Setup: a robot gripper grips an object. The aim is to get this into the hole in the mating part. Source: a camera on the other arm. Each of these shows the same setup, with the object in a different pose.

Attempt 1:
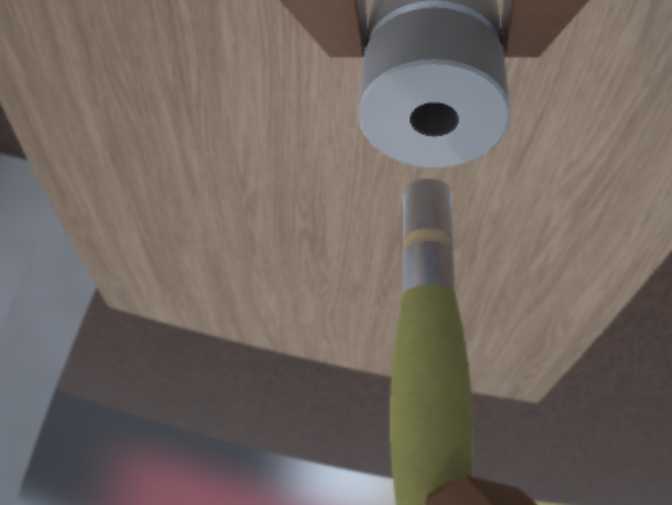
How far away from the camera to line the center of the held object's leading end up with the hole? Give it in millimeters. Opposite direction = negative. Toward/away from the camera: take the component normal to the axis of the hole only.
2
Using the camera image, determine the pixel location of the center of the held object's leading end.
(427, 191)
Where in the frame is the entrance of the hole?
(434, 119)
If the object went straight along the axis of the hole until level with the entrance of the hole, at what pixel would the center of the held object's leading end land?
(428, 107)

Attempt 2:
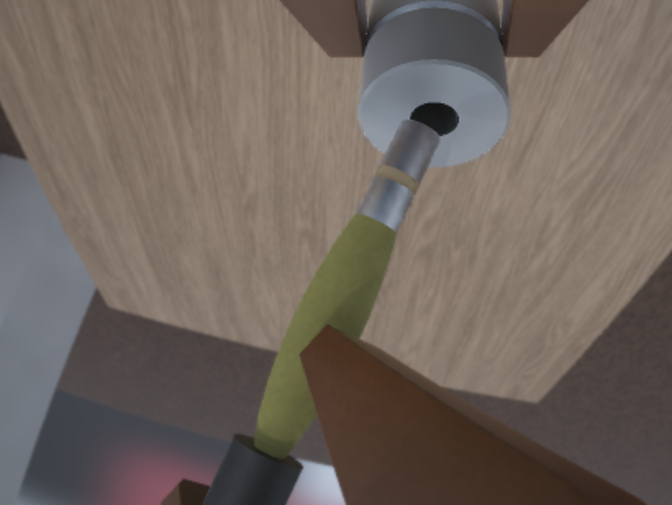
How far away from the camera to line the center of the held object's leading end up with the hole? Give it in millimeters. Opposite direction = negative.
2
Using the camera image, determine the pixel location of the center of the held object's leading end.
(421, 130)
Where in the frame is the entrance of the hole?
(434, 119)
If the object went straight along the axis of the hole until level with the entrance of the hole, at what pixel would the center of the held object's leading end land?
(421, 106)

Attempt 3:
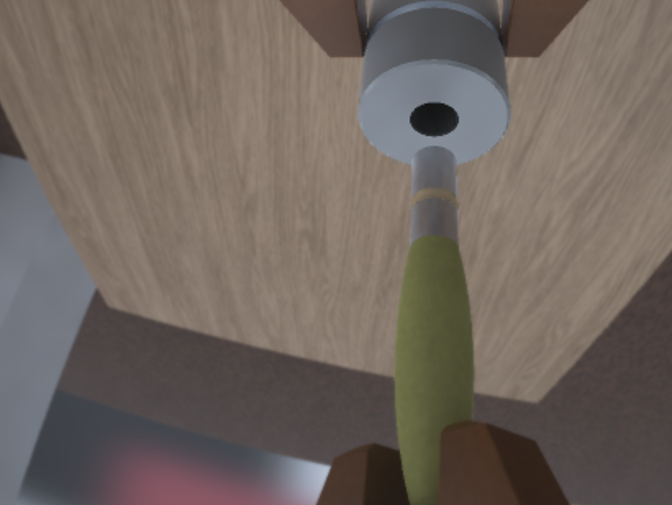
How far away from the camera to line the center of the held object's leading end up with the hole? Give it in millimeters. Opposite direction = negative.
0
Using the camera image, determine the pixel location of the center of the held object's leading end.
(434, 160)
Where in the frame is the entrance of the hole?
(434, 119)
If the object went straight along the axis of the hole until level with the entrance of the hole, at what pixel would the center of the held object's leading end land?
(434, 119)

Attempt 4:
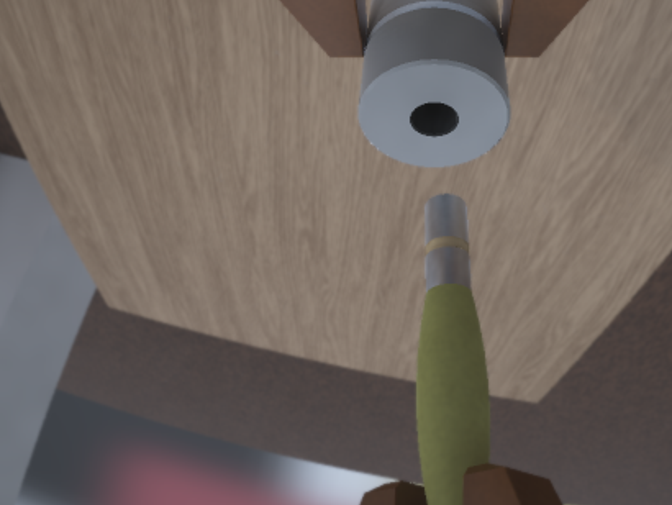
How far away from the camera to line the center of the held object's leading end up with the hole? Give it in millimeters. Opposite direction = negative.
-6
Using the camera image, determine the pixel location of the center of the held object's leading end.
(445, 205)
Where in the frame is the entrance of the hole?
(434, 119)
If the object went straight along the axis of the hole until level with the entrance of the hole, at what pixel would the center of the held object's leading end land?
(444, 153)

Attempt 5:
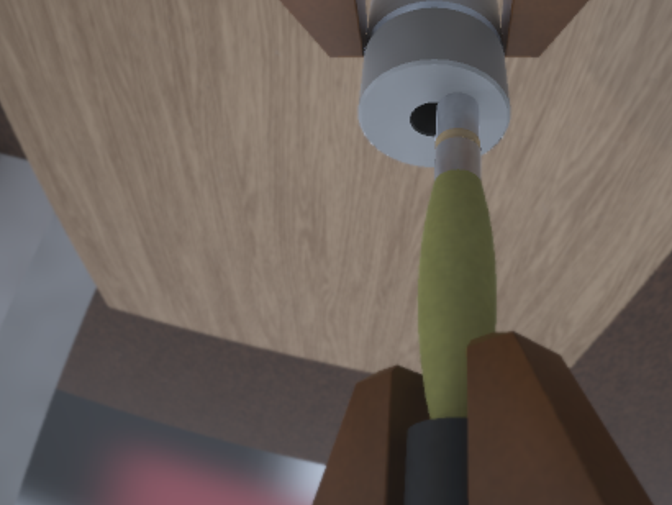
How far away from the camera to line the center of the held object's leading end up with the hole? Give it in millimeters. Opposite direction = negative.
2
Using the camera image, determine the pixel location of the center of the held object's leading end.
(457, 107)
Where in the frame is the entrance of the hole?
(434, 119)
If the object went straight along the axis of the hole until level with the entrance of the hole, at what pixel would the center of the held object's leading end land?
(457, 106)

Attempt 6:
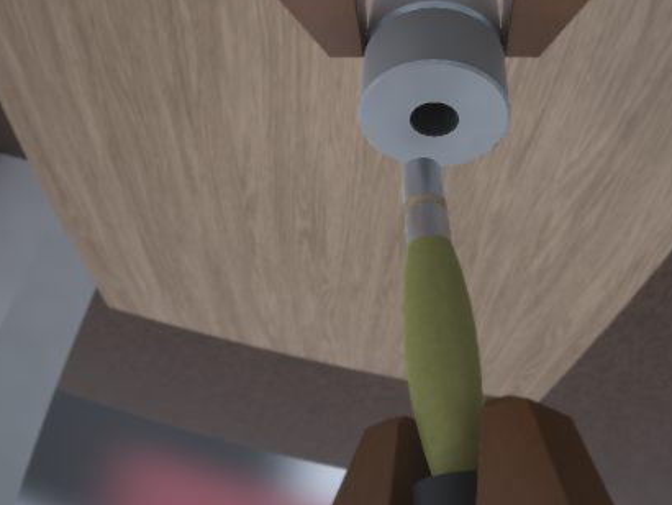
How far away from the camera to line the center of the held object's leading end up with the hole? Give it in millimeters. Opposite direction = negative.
-6
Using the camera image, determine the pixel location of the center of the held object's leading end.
(421, 171)
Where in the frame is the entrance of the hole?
(434, 119)
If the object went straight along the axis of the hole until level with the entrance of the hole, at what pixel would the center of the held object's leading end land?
(421, 149)
